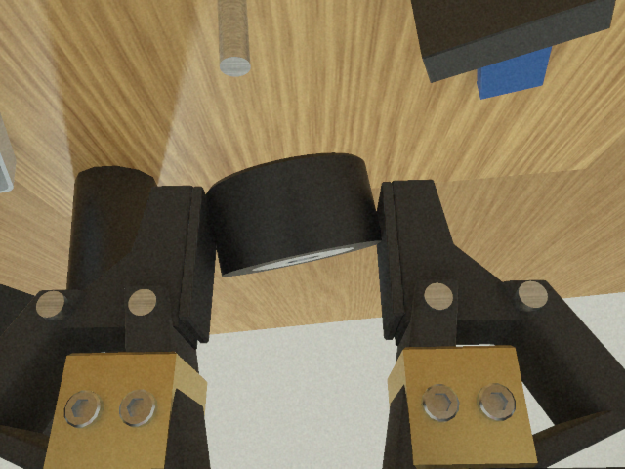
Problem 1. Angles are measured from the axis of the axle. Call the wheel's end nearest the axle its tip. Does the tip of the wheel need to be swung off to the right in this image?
Yes.

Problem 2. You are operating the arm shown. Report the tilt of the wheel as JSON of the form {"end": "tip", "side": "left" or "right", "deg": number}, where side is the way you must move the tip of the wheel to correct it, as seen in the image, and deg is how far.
{"end": "tip", "side": "right", "deg": 8}

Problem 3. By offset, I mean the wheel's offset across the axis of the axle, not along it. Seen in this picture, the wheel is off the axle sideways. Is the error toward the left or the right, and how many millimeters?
Toward the right, 9.2 mm

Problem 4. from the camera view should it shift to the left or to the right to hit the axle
to the left

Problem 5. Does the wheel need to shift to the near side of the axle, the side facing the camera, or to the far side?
far

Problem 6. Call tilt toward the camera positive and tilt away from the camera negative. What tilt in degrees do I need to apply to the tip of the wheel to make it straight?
-13°
